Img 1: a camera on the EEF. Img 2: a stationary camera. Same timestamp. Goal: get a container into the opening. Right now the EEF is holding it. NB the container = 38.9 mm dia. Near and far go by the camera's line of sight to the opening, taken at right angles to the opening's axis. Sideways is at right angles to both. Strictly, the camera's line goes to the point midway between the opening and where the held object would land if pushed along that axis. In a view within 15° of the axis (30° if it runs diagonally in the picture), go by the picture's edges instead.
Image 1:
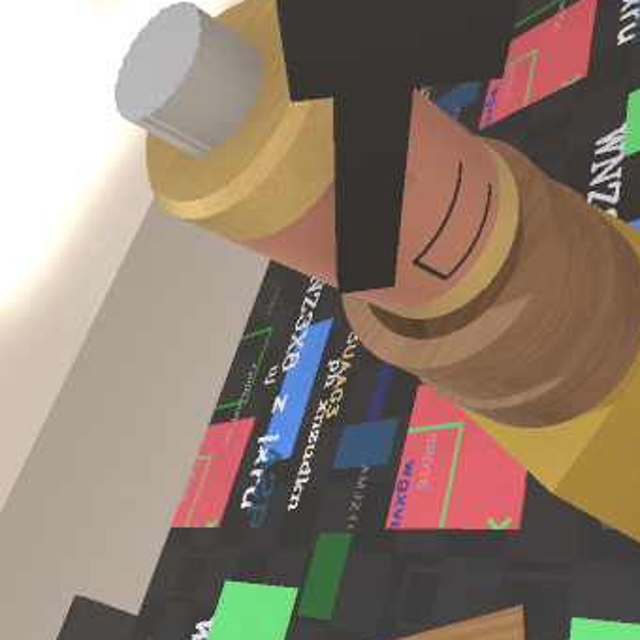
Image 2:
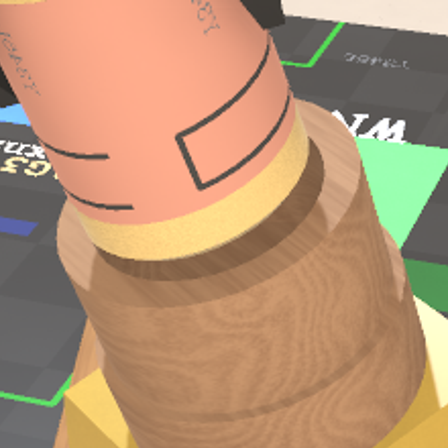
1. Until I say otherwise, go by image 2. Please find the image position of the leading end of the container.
(197, 186)

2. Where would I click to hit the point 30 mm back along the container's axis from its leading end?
(129, 30)

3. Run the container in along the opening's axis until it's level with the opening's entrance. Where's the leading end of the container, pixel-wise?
(206, 210)

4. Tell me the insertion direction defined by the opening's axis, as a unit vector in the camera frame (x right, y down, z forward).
[0.27, 0.62, 0.74]

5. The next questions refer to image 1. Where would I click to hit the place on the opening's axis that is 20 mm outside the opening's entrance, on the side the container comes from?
(380, 208)

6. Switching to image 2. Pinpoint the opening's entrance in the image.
(206, 196)

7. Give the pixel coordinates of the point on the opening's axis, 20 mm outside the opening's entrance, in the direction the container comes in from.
(168, 97)

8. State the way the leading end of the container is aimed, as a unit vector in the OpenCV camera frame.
[0.31, 0.63, 0.71]

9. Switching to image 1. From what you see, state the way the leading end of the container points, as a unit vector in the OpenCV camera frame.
[0.64, 0.36, 0.68]

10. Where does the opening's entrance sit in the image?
(437, 246)

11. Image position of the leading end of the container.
(438, 229)

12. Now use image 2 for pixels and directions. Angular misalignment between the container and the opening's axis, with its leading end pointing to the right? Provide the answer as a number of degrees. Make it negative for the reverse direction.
2

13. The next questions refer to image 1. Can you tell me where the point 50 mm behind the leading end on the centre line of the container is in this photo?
(266, 125)

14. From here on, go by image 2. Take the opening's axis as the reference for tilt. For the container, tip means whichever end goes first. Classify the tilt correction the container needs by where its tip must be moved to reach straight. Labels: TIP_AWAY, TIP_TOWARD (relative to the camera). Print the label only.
TIP_AWAY

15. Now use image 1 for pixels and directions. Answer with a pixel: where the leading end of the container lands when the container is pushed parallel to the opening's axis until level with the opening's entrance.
(452, 238)

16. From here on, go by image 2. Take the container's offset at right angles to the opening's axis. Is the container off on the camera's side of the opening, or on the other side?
the camera's side
